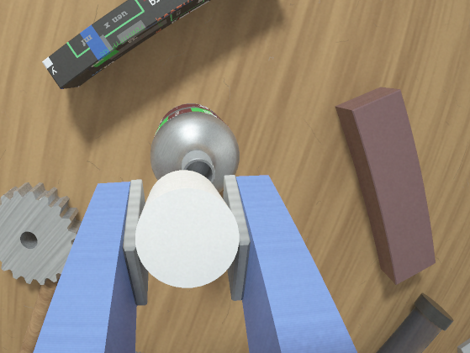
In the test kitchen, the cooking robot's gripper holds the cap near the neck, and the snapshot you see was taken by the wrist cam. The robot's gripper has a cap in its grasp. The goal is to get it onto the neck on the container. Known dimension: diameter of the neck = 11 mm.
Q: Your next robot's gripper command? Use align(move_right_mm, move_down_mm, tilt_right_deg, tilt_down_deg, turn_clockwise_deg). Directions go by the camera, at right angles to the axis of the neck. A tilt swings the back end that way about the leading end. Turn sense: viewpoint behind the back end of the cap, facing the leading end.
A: align(5.5, 2.9, 0, 8, 0)
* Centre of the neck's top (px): (198, 174)
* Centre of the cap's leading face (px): (183, 206)
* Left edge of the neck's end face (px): (181, 174)
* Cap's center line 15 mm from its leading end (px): (185, 222)
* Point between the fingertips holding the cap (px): (184, 207)
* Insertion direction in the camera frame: [-0.03, -0.33, 0.94]
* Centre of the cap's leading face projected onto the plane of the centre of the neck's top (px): (181, 166)
